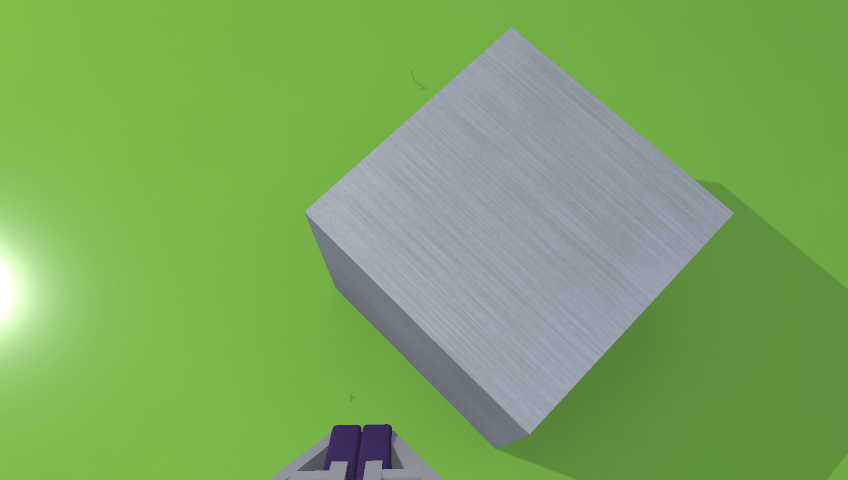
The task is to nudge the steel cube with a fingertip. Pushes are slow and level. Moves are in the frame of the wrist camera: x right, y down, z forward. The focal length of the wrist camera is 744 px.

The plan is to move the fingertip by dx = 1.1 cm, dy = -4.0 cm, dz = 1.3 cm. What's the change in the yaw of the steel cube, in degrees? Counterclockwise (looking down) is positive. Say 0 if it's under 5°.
-13

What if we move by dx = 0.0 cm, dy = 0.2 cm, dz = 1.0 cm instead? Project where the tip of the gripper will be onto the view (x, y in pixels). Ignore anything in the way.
(367, 456)

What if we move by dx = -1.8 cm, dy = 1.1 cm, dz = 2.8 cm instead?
(296, 471)

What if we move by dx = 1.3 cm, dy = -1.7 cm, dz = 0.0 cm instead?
(432, 369)

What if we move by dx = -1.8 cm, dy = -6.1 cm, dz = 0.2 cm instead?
(272, 143)
